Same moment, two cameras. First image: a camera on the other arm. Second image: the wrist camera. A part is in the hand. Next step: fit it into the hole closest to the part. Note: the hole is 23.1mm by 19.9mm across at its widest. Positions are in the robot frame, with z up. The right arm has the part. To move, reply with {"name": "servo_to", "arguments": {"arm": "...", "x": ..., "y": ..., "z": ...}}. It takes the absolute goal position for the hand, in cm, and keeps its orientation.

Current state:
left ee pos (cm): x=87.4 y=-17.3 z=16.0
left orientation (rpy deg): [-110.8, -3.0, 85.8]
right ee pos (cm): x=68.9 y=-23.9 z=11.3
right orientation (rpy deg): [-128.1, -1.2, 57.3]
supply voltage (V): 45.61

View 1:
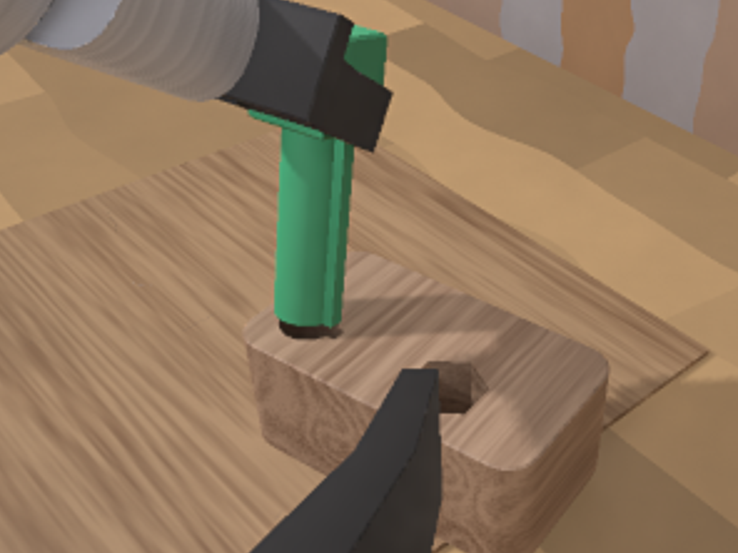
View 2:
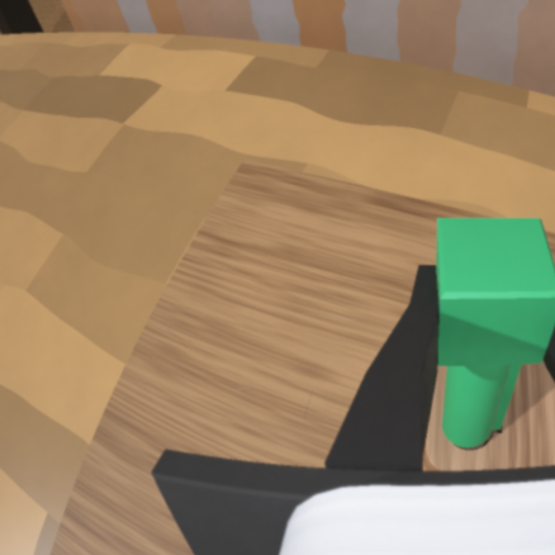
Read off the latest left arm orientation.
[-110.8, -3.0, 85.8]
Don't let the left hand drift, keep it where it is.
{"name": "servo_to", "arguments": {"arm": "left", "x": 87.4, "y": -17.3, "z": 16.0}}
